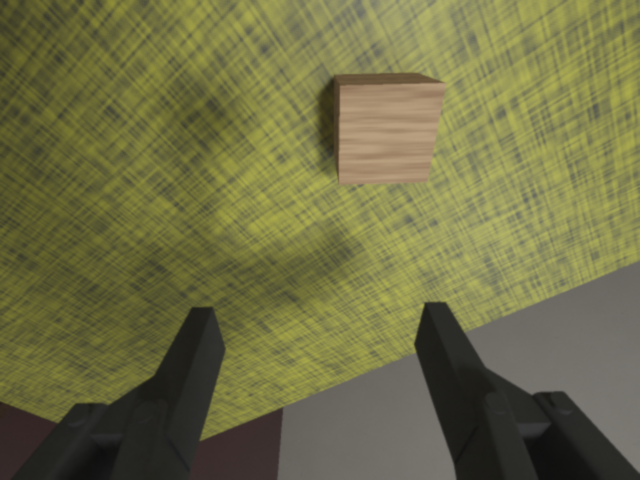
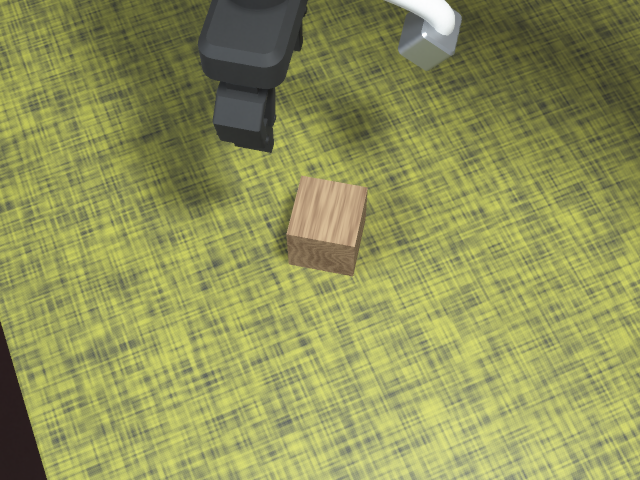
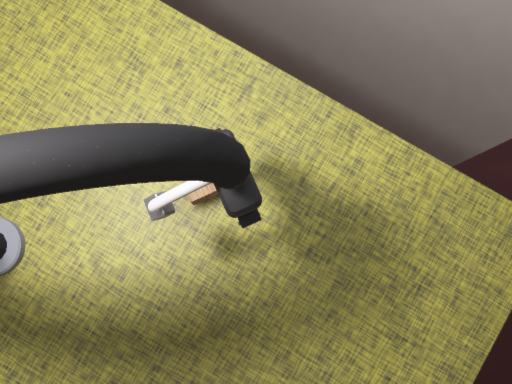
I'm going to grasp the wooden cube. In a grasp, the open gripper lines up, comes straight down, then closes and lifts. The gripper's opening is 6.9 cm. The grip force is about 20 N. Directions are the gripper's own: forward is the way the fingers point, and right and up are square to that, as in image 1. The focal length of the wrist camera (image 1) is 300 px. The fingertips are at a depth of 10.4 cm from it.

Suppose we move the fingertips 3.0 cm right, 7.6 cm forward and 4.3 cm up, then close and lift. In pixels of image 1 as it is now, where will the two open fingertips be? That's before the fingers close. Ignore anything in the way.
(306, 138) and (451, 136)

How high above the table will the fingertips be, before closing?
4.2 cm

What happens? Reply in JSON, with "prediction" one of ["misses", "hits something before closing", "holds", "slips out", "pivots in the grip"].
{"prediction": "holds"}

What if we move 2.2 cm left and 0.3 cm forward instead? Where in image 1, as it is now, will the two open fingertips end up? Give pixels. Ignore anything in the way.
(160, 324) and (355, 319)

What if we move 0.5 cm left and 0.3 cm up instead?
(203, 325) and (405, 320)
